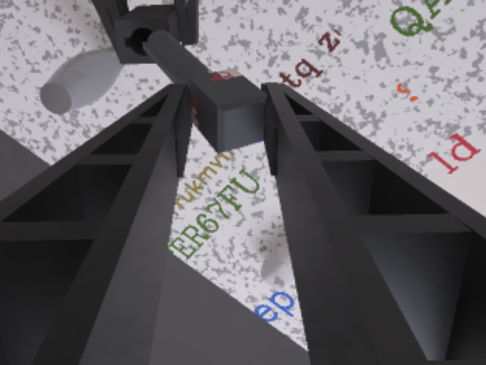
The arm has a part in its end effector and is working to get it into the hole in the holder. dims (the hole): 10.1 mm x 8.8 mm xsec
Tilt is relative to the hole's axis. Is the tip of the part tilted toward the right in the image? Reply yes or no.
no
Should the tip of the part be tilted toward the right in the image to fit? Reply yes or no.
yes
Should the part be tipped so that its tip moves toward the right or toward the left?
Its tip should move toward the right.
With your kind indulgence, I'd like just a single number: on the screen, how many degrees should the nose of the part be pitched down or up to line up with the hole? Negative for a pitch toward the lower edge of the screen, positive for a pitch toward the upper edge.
-7°
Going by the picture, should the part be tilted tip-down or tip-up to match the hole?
tip-down
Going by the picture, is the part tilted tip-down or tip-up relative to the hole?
tip-up
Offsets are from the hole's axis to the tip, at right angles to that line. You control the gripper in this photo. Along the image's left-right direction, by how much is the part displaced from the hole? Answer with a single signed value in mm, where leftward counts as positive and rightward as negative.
-5 mm
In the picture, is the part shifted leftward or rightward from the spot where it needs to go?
It's shifted rightward.
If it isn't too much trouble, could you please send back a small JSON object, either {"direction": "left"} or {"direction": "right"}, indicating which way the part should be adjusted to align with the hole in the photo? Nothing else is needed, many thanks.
{"direction": "left"}
